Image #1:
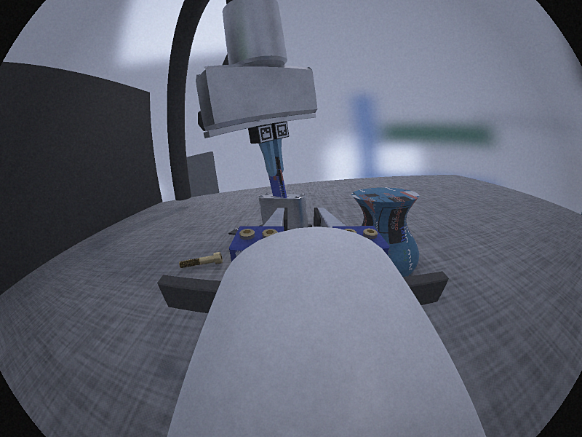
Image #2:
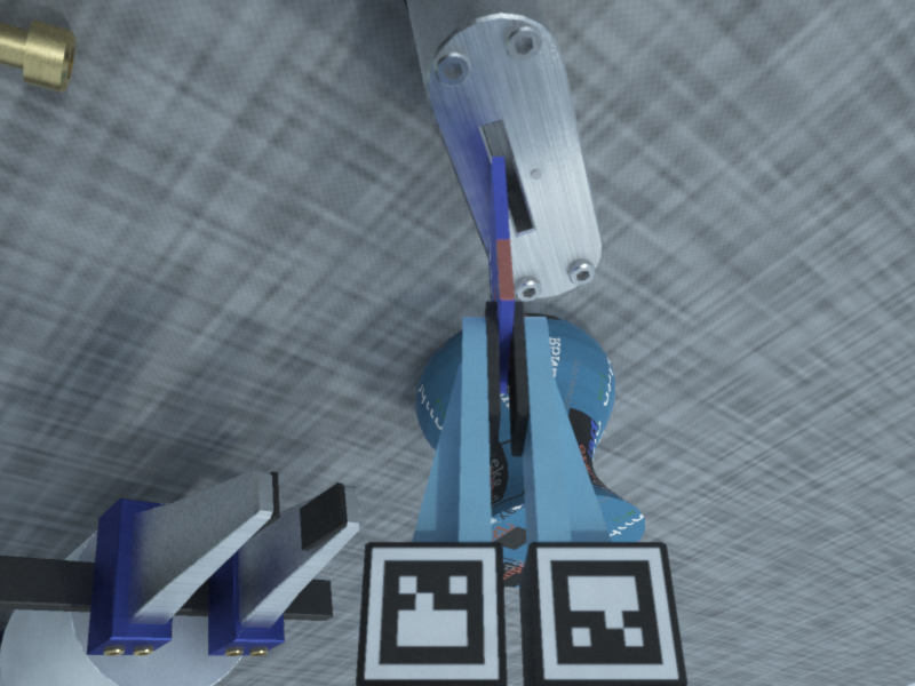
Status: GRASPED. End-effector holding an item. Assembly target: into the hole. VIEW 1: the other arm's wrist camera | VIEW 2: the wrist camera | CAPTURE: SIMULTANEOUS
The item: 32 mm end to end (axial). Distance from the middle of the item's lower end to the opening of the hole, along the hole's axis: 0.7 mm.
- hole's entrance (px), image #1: [278, 196]
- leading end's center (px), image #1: [279, 196]
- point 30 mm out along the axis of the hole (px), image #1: [275, 170]
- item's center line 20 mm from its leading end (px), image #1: [276, 179]
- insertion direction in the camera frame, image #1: [0.11, 0.95, 0.30]
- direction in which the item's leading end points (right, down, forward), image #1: [0.18, 0.90, 0.41]
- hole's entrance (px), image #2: [509, 182]
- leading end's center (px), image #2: [495, 209]
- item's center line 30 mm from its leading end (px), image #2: [503, 340]
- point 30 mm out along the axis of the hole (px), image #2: [546, 304]
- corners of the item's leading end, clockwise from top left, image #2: [491, 156], [504, 155], [499, 256], [488, 256]
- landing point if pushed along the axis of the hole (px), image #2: [494, 207]
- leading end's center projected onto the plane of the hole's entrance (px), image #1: [279, 197]

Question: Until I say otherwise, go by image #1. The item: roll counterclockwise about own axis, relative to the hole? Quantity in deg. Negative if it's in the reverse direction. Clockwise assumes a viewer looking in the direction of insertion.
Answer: -16

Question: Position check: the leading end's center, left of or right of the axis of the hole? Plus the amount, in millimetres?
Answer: right, 1 mm

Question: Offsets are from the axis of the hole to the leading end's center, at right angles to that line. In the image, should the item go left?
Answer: Yes

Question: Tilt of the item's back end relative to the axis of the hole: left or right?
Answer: left

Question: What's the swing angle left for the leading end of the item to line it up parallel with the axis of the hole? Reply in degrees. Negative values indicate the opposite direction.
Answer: +5

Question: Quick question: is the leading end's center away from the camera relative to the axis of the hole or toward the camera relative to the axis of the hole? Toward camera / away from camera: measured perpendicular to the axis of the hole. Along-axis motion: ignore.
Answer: toward

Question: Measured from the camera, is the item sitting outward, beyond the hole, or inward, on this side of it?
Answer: Inward

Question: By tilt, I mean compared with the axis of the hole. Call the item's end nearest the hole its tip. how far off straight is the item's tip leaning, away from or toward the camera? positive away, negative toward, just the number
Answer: +6°

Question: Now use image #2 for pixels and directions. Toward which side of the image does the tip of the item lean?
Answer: Right
